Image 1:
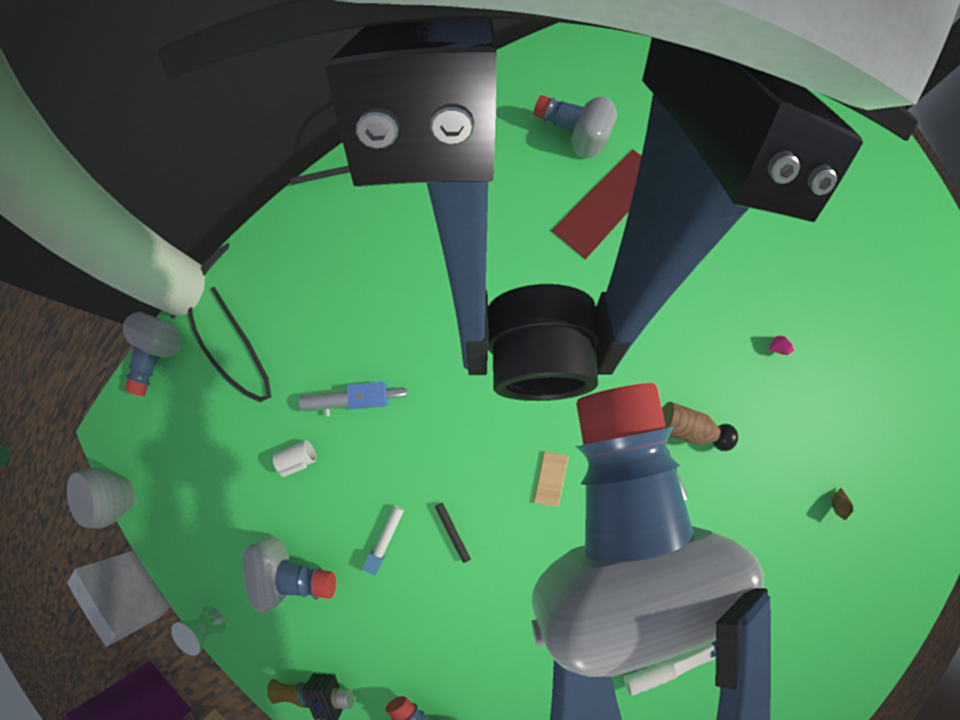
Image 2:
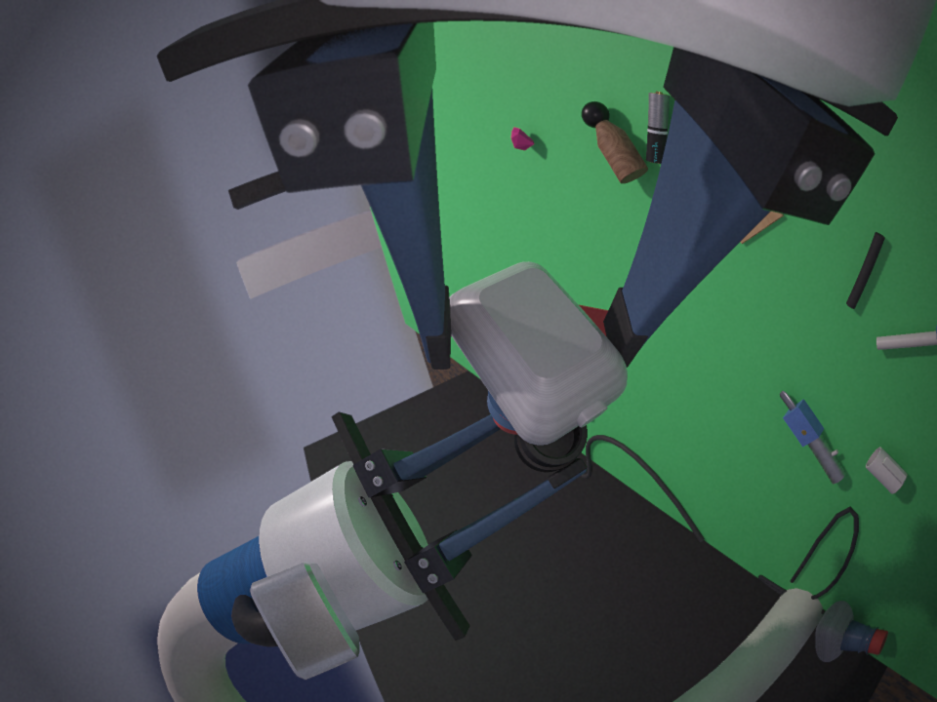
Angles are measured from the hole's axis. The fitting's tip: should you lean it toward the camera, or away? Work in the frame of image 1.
away
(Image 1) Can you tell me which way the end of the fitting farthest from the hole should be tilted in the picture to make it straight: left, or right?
Left
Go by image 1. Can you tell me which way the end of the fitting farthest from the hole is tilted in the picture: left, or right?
Right
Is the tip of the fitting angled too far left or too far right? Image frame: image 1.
Too far left
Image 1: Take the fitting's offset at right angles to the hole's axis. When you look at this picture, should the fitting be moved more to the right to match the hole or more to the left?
left
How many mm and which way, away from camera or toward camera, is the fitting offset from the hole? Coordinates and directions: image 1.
6.4 mm toward the camera.
